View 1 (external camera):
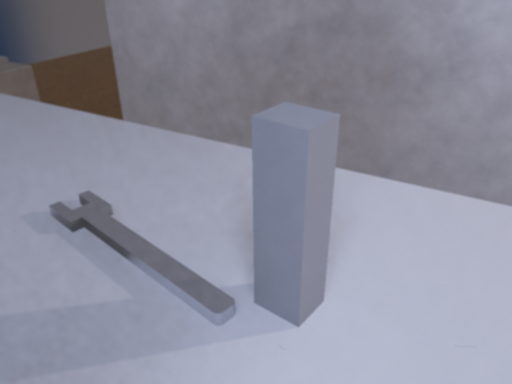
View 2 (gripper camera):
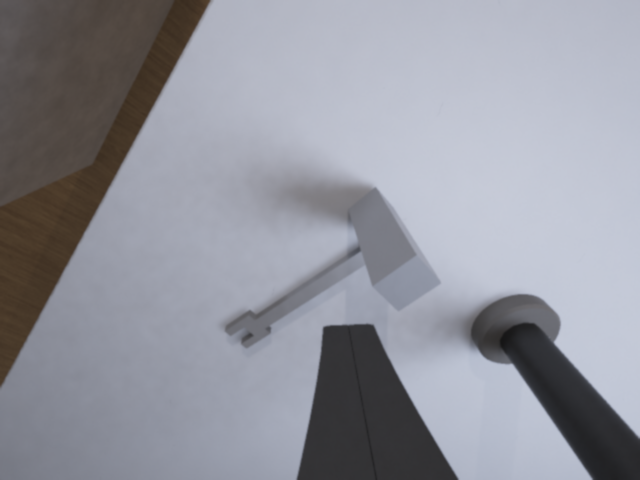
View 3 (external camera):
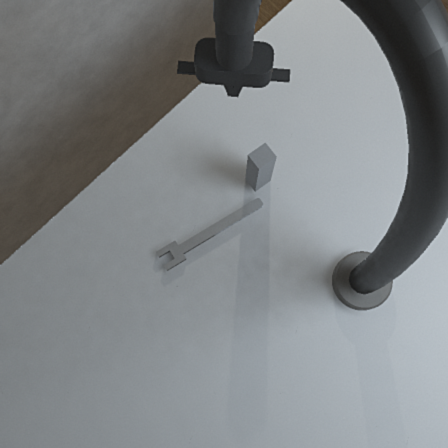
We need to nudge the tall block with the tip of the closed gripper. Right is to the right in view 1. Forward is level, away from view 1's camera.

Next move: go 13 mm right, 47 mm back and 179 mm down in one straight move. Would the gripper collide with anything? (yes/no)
no
